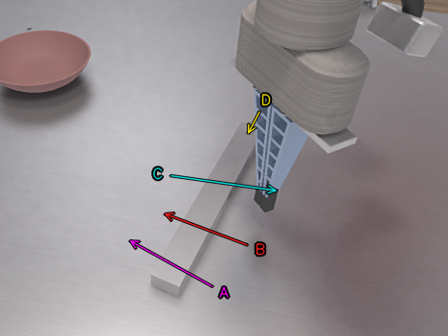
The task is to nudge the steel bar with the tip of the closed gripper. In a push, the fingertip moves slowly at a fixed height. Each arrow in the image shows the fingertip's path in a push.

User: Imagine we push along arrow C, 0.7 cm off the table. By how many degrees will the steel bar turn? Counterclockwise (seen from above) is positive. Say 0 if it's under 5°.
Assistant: -33

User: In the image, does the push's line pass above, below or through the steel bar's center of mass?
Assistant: Above it

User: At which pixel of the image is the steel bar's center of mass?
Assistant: (214, 195)

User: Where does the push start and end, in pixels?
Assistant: From (170, 175) to (275, 190)
